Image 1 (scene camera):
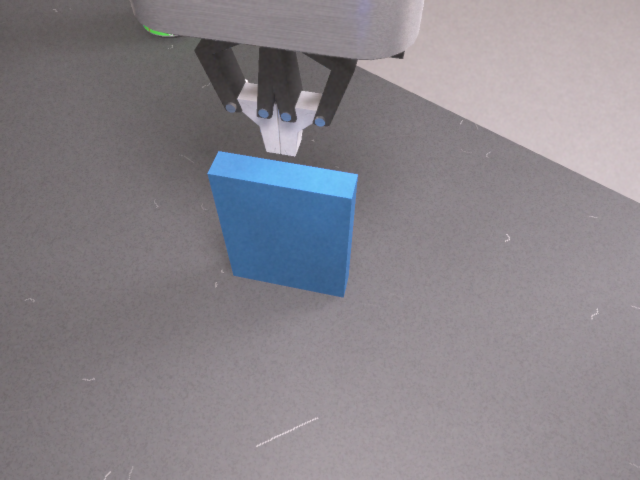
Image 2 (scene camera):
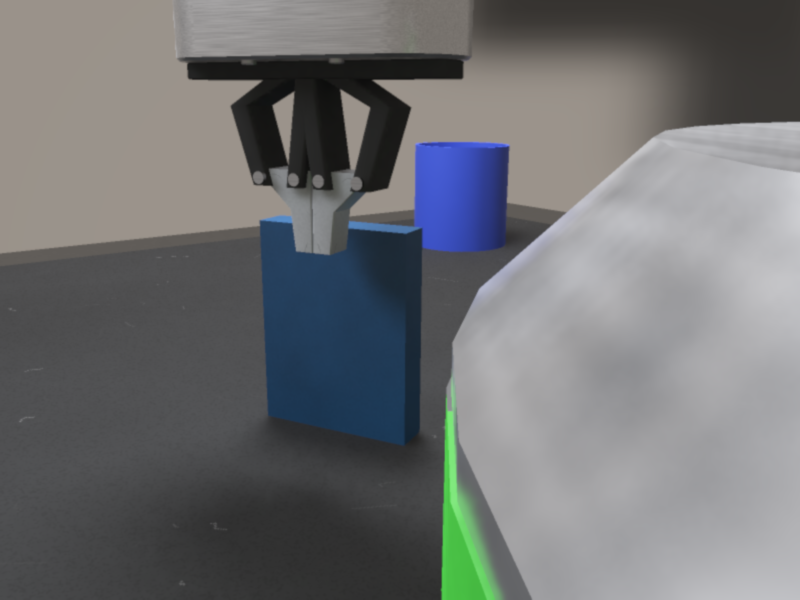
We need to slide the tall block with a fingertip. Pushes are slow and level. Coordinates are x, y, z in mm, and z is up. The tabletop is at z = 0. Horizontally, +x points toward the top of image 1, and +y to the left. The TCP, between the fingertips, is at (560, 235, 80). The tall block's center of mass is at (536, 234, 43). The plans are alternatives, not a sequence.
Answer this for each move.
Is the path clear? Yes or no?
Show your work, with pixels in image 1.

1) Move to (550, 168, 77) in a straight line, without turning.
Path of the gripper's tip: (283, 145) to (424, 165)
Height above the table: 80 mm to 77 mm
Nothing is in the way.
Answer: Yes

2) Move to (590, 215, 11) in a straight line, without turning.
Path of the gripper's tip: (283, 145) to (324, 193)
Height above the table: 80 mm to 11 mm
Nothing is in the way.
Answer: Yes

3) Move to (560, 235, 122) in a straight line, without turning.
Path of the gripper's tip: (283, 145) to (278, 71)
Height above the table: 80 mm to 122 mm
Nothing is in the way.
Answer: Yes
